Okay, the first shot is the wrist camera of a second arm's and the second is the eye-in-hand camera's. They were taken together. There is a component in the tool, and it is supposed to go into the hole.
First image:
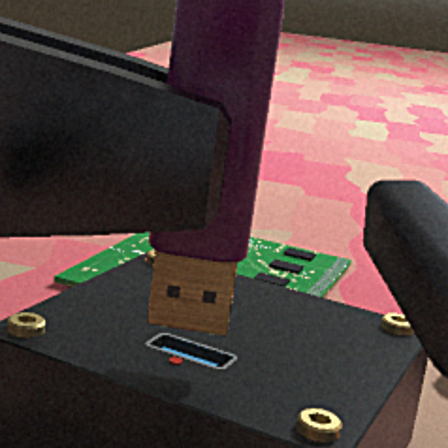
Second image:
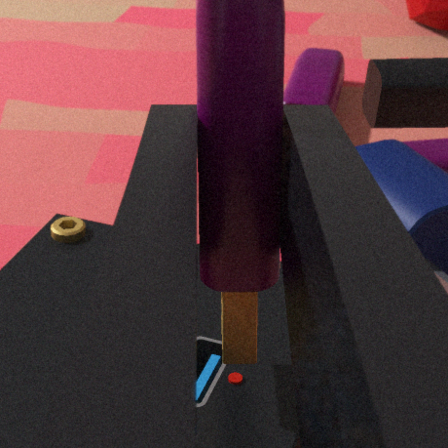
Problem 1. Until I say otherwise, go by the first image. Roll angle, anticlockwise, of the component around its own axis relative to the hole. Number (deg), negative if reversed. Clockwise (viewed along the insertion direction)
21
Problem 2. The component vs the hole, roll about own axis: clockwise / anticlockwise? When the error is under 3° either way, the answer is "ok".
Anticlockwise
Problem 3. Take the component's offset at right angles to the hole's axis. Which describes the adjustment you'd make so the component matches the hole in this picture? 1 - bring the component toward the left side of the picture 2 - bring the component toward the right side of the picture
2
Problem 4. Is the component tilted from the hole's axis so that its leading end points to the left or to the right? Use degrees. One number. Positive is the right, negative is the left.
0
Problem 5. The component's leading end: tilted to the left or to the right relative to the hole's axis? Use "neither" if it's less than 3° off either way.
neither
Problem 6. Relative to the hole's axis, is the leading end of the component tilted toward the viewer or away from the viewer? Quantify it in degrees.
Toward, 1°
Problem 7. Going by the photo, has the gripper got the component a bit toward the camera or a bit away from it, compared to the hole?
A bit toward the camera, 5.3 mm.
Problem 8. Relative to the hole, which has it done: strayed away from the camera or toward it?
toward
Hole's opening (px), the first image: x=191, y=350
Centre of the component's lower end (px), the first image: x=188, y=325
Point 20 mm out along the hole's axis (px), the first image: x=206, y=229
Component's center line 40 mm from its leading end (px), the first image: x=223, y=56
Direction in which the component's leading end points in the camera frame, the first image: [-0.12, 0.96, 0.25]
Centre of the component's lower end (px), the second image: x=238, y=336
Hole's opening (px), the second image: x=198, y=370
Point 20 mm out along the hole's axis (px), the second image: x=199, y=249
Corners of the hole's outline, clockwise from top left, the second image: x=197, y=338, x=231, y=346, x=200, y=405, x=163, y=395
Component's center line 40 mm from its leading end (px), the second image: x=239, y=65
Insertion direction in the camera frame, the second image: [-0.01, 0.92, 0.39]
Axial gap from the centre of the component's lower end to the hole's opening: 6.5 mm
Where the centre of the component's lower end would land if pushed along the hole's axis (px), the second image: x=237, y=373
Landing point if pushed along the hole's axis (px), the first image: x=183, y=364
